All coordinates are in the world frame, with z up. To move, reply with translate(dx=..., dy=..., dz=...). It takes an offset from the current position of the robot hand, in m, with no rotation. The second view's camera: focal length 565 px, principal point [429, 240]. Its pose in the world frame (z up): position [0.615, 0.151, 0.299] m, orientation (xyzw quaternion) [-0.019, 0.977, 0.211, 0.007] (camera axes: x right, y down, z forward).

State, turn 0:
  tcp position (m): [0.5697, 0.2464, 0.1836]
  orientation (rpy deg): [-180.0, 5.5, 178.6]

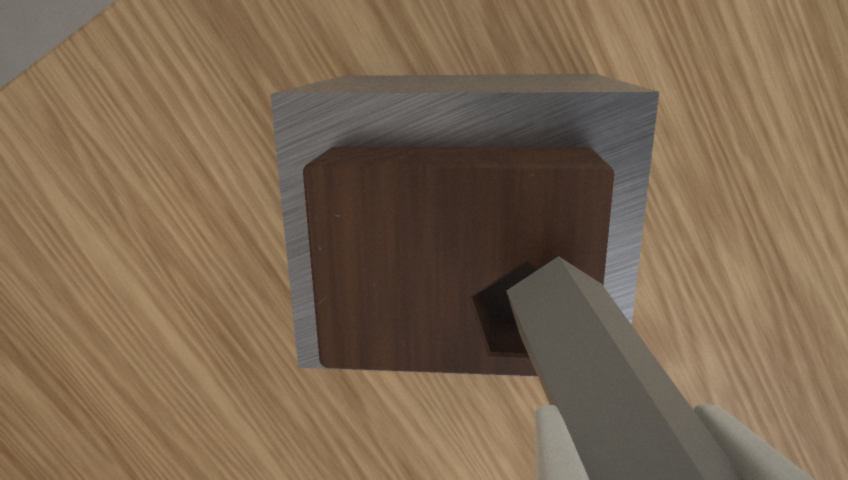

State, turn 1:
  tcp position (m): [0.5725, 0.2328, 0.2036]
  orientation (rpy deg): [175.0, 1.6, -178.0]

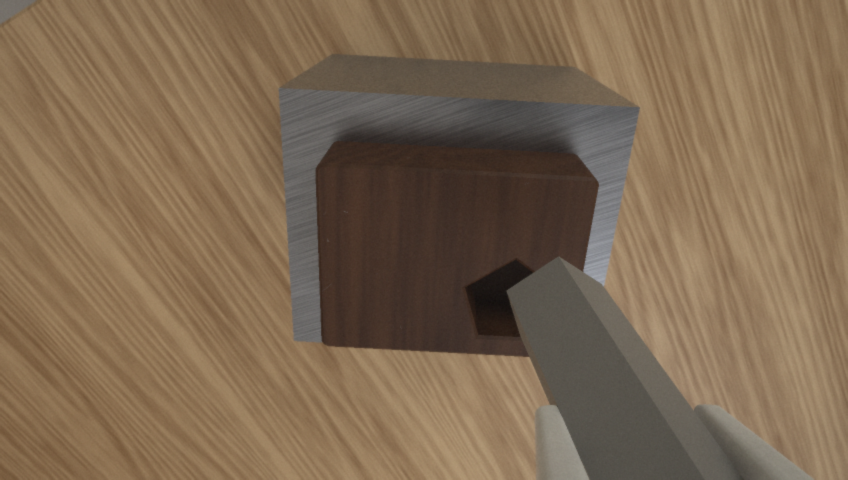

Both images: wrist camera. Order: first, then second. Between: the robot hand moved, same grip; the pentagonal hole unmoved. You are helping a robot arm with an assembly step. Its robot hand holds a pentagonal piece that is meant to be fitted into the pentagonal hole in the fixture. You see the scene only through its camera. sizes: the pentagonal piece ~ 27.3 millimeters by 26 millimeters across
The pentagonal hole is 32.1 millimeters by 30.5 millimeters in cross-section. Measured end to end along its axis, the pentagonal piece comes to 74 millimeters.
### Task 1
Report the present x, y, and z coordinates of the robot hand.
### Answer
[0.5725, 0.2328, 0.2036]
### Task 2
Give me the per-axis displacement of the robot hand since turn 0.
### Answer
[0.0028, -0.0136, 0.0200]
